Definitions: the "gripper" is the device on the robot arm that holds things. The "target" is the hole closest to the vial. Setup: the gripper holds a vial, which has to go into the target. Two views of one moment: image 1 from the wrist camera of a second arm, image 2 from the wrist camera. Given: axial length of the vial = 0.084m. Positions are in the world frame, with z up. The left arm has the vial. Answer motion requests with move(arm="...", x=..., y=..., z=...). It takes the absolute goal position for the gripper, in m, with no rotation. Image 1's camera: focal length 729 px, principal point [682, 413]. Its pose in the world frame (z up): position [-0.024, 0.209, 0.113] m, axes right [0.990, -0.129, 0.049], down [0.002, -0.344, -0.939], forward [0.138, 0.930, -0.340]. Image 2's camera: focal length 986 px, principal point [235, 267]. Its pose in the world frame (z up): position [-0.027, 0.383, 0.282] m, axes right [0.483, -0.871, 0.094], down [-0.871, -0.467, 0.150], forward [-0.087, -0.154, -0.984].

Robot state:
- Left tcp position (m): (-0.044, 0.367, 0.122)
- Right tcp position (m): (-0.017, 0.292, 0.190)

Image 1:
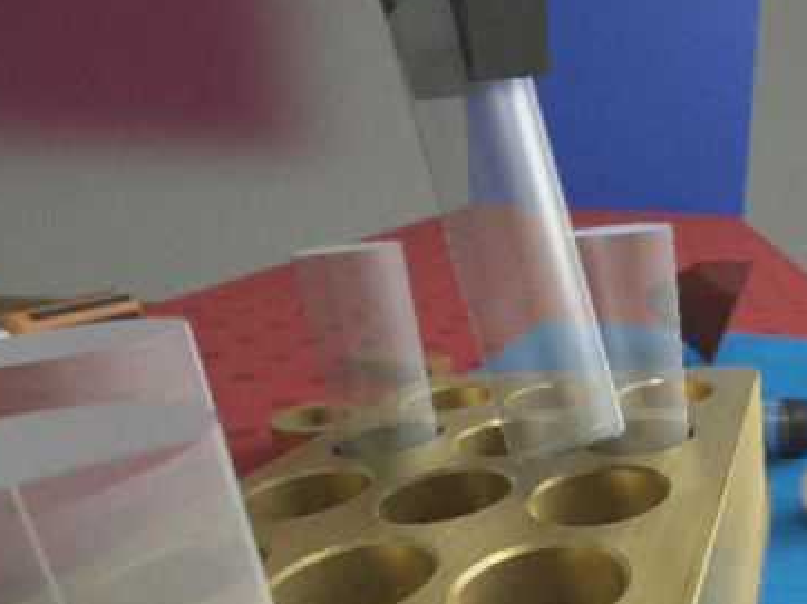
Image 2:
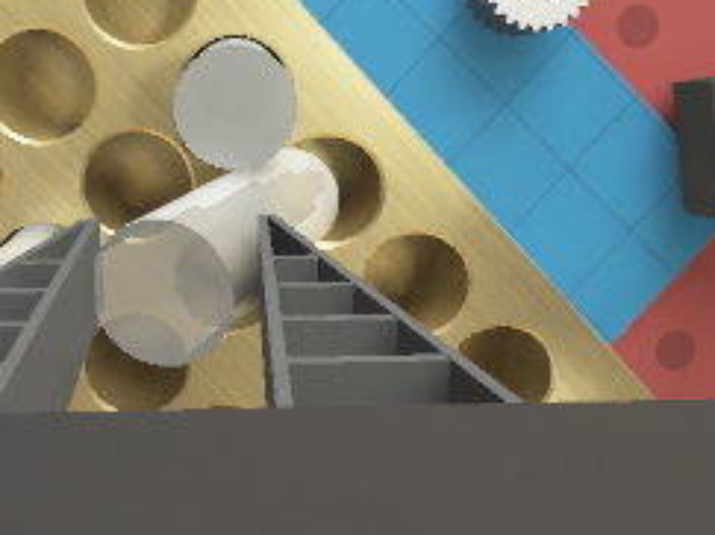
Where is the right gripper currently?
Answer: (-0.017, 0.292, 0.190)
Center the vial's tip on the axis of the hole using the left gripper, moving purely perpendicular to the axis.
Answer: move(arm="left", x=-0.039, y=0.359, z=0.123)
